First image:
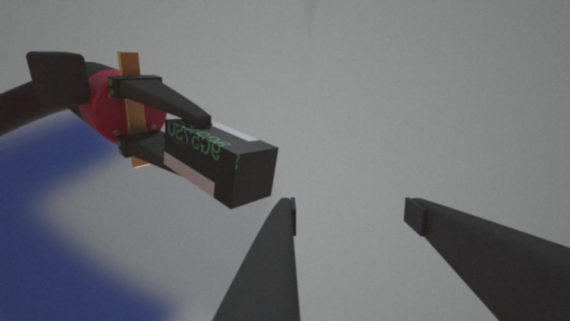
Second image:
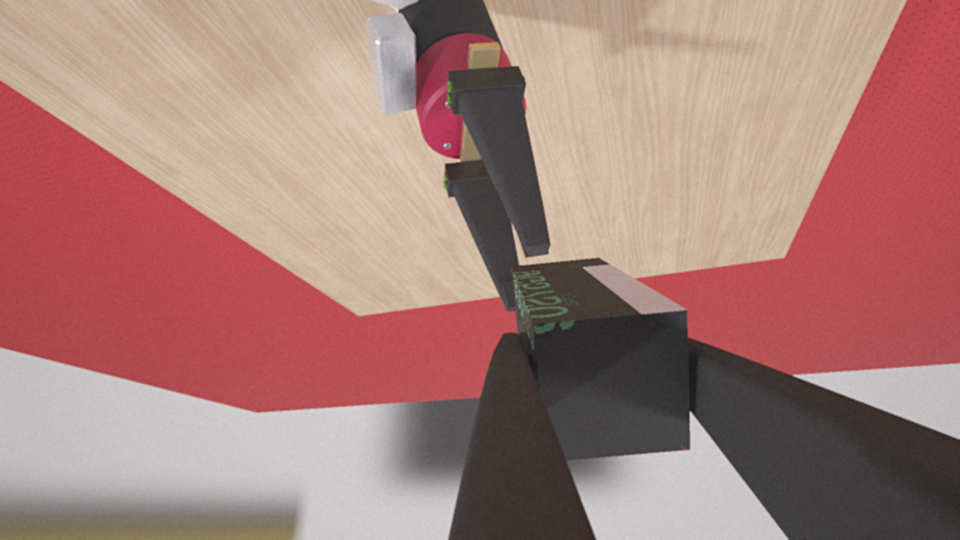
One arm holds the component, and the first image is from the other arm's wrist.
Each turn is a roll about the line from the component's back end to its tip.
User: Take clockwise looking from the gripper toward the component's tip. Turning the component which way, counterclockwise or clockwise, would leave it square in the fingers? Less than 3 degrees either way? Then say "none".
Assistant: clockwise

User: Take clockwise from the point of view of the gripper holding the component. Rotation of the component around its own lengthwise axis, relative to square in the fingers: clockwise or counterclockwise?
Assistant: counterclockwise

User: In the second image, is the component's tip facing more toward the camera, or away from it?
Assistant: away

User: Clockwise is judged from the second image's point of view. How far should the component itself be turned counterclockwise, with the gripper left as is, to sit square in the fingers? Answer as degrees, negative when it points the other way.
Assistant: -6

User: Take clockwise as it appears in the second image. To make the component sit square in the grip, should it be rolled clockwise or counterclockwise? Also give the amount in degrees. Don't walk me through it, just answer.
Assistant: clockwise, 6 degrees
